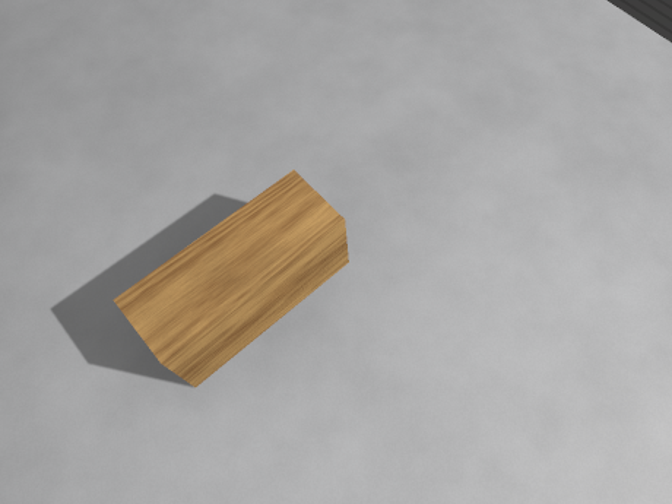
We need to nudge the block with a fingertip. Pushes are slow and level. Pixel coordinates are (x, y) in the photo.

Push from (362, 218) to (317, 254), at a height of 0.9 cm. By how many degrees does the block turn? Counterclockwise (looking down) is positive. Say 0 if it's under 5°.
0
